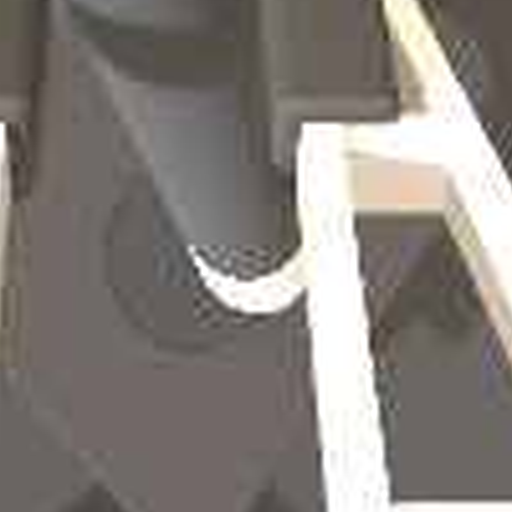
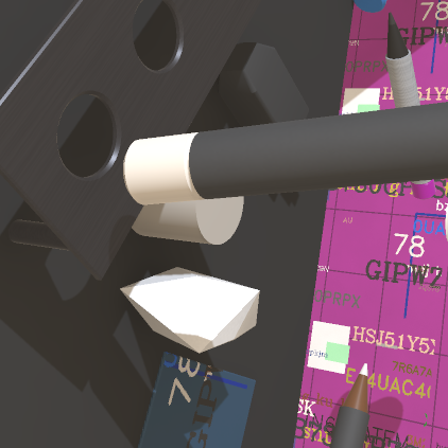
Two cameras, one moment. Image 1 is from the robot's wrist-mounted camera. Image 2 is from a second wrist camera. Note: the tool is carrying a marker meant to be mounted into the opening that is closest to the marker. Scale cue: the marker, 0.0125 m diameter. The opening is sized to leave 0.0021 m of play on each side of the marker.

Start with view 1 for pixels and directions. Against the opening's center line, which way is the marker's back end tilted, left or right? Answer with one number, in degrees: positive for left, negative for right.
8
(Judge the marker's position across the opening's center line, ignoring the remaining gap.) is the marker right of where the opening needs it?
yes
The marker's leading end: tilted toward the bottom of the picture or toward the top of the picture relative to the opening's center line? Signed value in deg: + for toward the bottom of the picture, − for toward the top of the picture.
9
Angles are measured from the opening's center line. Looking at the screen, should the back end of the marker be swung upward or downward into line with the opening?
downward
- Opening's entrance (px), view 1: (189, 251)
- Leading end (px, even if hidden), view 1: (258, 240)
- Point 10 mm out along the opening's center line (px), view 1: (191, 245)
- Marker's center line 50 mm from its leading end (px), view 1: (199, 77)
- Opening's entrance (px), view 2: (90, 135)
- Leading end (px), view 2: (138, 172)
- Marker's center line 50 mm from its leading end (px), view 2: (395, 145)
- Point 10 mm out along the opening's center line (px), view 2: (129, 137)
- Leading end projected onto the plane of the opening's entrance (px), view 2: (90, 169)
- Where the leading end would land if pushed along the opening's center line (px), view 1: (251, 248)
